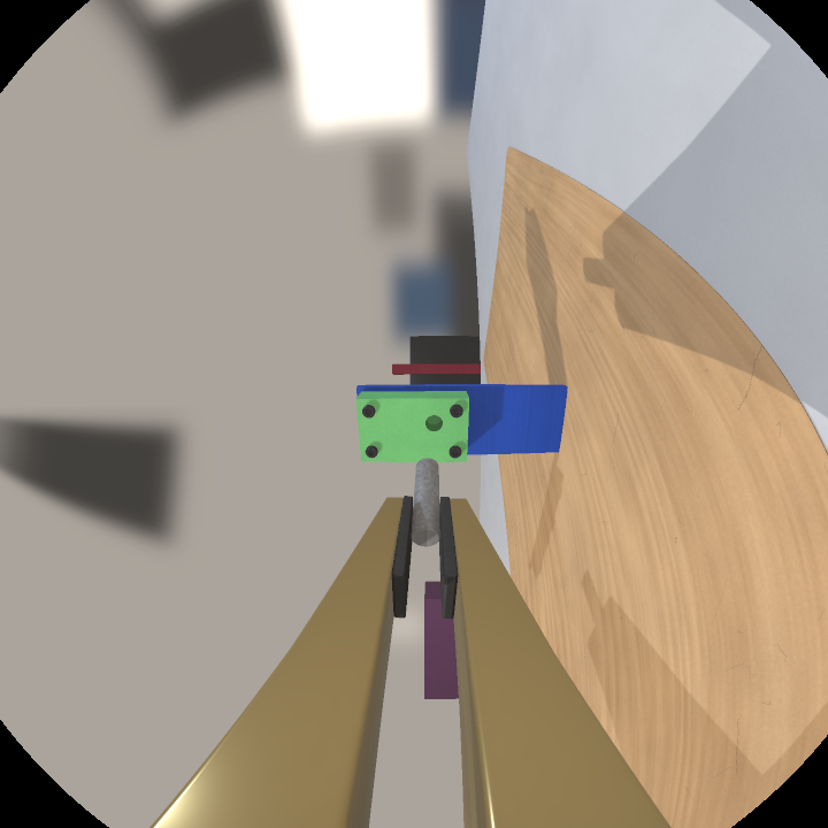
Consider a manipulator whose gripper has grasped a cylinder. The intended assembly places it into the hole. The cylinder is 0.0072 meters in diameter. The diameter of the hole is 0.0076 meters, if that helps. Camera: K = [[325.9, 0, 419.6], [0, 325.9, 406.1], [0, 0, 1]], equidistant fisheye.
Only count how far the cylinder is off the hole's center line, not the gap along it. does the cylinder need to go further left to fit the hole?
no

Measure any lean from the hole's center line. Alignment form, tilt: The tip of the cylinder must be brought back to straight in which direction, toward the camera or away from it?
The tip must be brought back 9° away from the camera.

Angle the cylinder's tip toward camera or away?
away

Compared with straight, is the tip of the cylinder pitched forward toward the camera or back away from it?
The tip is pitched forward toward the camera.

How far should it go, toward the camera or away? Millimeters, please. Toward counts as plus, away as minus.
-1.2 mm

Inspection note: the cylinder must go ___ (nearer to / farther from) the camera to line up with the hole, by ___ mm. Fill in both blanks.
Farther from, 1.2 mm

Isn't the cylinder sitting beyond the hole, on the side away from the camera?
No
